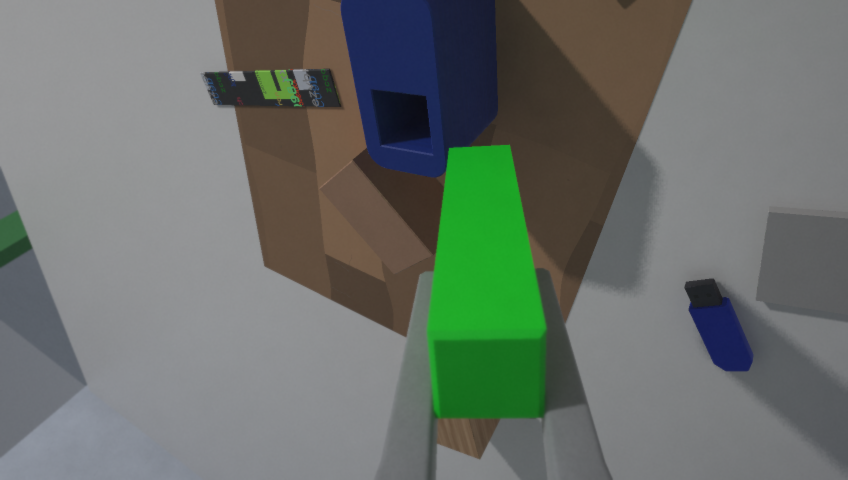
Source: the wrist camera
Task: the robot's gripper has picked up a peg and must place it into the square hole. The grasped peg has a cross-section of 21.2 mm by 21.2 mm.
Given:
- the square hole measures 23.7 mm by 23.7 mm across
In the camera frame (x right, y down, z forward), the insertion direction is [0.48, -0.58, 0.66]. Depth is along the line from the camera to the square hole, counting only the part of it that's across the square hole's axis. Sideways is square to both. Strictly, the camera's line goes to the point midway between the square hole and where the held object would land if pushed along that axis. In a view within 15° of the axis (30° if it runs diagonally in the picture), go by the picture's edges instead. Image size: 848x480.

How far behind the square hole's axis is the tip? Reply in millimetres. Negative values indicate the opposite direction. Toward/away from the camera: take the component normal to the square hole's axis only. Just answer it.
-16.2
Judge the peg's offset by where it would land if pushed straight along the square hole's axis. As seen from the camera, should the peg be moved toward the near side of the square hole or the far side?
far
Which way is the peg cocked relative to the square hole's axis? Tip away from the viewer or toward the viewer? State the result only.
Away
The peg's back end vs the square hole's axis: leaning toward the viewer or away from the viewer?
Toward
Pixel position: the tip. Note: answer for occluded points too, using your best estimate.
(480, 173)
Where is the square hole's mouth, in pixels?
(402, 122)
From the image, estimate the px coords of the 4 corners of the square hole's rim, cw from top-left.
(371, 90), (425, 96), (432, 154), (381, 145)
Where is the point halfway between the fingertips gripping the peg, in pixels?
(484, 277)
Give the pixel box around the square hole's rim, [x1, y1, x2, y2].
[371, 90, 432, 154]
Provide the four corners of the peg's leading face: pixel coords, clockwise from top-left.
(452, 150), (506, 147), (506, 196), (455, 198)
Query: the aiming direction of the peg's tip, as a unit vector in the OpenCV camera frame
[0.08, -0.46, 0.89]
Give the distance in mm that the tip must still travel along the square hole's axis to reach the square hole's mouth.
7.3 mm
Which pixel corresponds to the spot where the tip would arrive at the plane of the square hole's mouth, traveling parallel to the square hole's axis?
(488, 163)
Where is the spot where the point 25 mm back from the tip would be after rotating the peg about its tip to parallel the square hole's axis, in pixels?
(448, 211)
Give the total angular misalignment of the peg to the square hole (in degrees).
28
